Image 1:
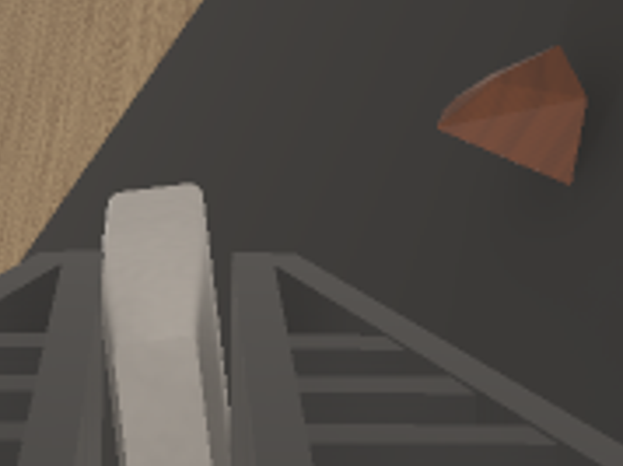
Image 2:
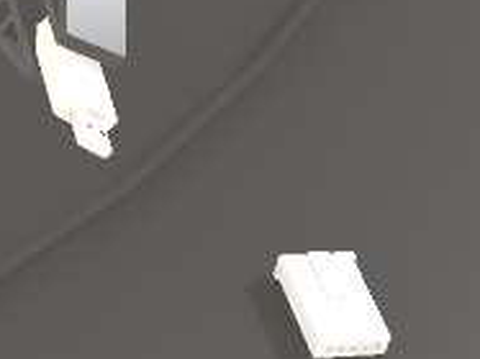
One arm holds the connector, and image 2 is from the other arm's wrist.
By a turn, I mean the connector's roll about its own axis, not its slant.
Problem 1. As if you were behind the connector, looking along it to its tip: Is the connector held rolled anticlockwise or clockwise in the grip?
anticlockwise
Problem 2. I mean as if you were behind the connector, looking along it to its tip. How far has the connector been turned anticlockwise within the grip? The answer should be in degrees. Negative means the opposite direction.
8
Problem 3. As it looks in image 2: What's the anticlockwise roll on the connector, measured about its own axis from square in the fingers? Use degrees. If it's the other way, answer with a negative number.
-8
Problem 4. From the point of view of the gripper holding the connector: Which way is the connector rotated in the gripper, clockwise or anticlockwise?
anticlockwise
